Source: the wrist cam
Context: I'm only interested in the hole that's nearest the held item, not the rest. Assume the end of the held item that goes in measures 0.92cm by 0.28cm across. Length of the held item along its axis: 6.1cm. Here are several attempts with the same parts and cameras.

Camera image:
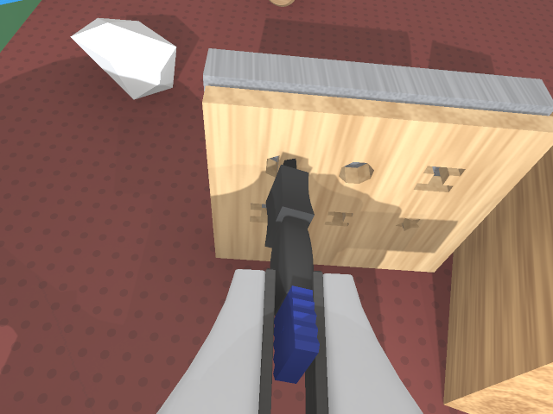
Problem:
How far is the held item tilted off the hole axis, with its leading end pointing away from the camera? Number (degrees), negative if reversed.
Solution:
17

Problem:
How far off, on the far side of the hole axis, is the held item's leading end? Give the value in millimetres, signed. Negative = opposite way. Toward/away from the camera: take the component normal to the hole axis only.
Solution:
-1.6
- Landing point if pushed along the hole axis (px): [285, 163]

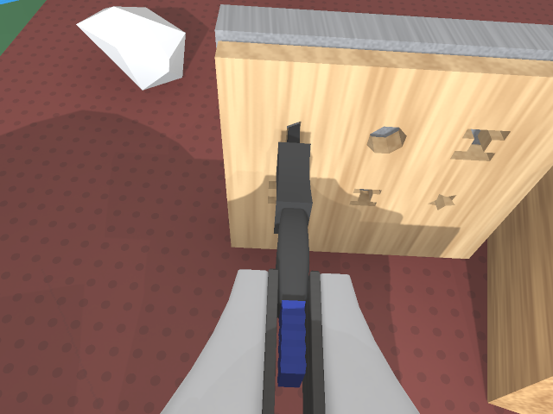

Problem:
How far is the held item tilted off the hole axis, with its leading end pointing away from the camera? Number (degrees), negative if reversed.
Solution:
0

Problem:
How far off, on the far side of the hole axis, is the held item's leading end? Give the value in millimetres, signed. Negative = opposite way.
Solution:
0.0
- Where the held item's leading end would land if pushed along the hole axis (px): [292, 135]

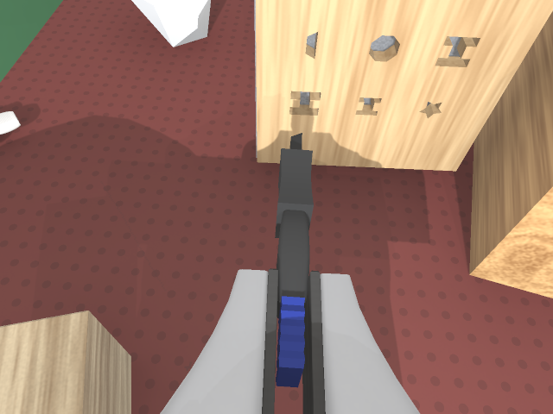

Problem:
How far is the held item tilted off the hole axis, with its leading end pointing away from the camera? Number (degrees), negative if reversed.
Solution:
5
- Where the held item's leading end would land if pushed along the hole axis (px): [295, 45]

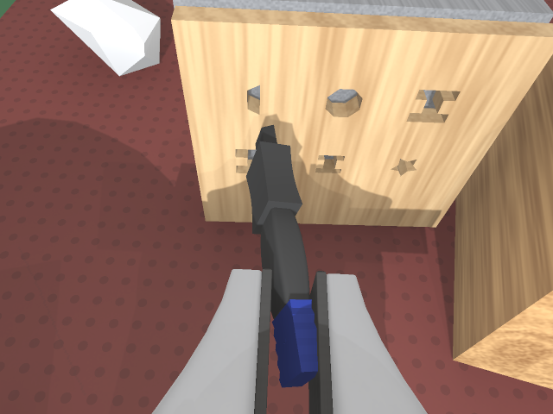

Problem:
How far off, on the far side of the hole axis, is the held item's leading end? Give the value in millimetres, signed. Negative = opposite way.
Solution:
2.5
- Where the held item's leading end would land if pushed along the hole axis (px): [264, 108]

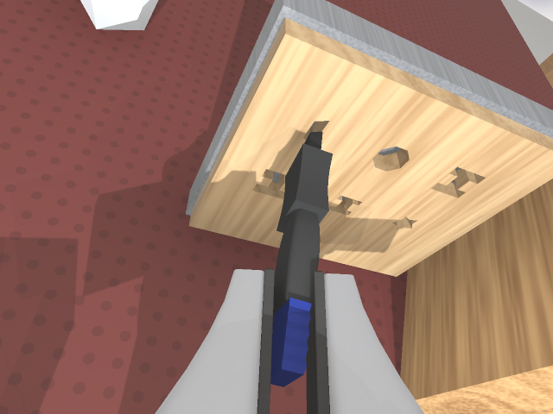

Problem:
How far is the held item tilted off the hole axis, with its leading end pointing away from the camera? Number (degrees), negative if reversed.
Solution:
3

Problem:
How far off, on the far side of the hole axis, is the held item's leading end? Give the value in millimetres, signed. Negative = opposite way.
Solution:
1.5
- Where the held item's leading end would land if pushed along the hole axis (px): [310, 136]

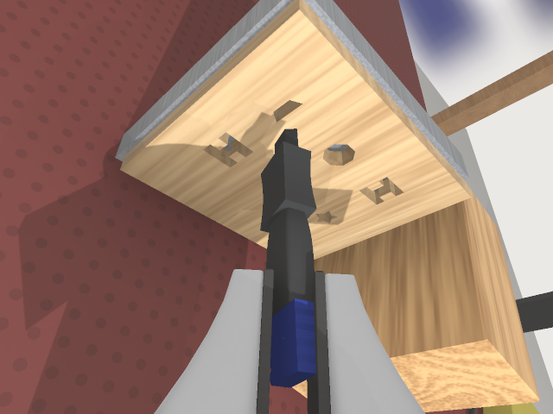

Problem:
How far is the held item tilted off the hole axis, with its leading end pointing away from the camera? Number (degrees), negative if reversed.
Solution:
2

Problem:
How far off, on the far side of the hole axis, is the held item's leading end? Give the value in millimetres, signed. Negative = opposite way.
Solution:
0.0
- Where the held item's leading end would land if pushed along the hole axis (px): [285, 109]

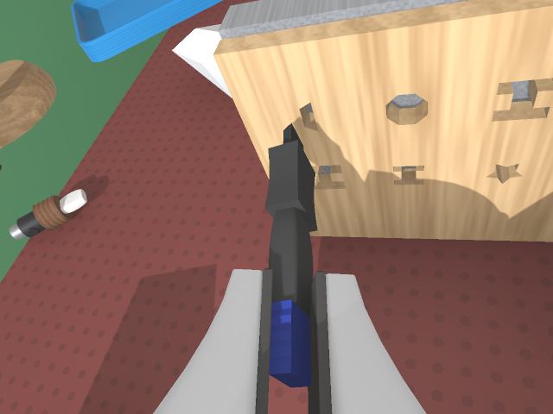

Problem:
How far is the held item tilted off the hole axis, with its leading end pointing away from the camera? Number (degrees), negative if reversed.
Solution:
3

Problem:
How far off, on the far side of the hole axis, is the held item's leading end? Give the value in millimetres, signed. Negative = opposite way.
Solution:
2.3
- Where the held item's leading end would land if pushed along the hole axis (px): [296, 121]

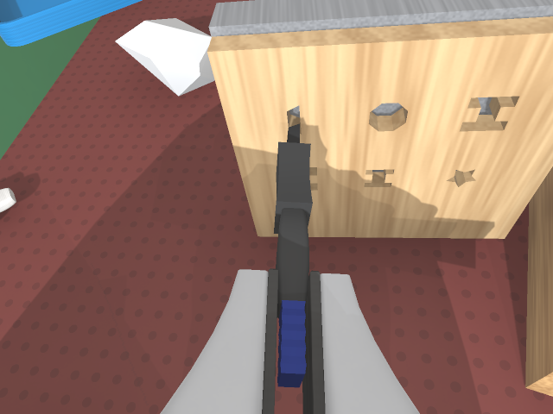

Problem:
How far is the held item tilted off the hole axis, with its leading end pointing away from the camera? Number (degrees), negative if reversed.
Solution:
0

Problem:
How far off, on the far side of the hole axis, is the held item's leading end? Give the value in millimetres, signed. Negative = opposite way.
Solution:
0.0
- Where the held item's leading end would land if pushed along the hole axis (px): [293, 120]
